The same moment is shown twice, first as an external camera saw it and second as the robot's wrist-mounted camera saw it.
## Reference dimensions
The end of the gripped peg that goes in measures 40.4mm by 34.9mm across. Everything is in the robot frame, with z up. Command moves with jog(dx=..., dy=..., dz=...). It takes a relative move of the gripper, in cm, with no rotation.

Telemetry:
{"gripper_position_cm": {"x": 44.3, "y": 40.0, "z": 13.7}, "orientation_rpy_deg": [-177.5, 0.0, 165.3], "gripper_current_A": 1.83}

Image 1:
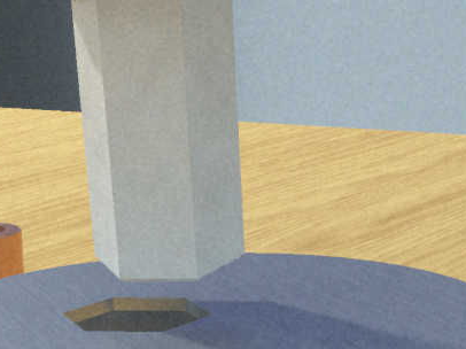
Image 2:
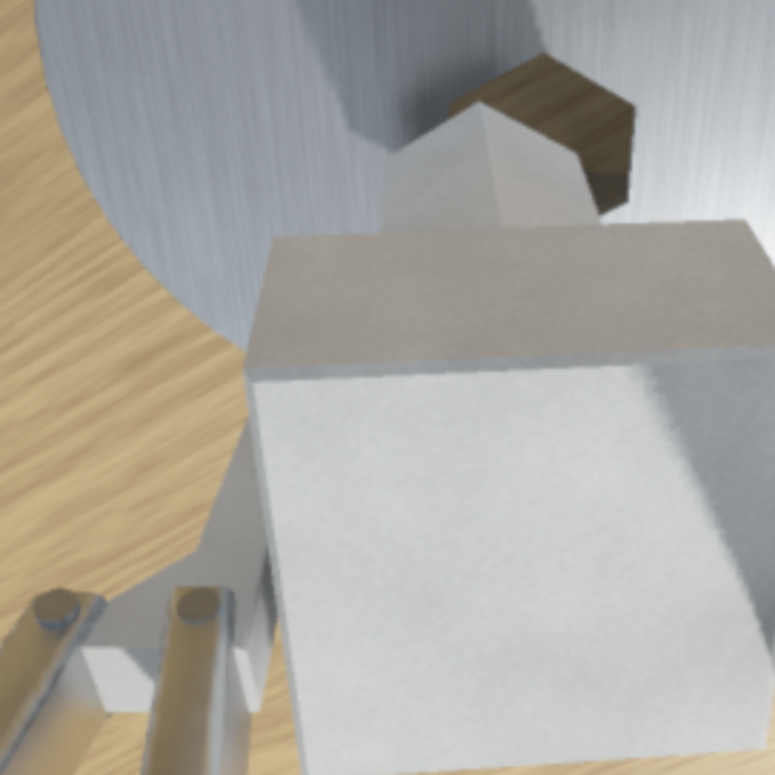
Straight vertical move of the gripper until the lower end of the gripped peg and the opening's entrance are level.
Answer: jog(dx=0.0, dy=0.0, dz=-1.3)

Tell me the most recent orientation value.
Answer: [-177.5, 0.0, 165.3]
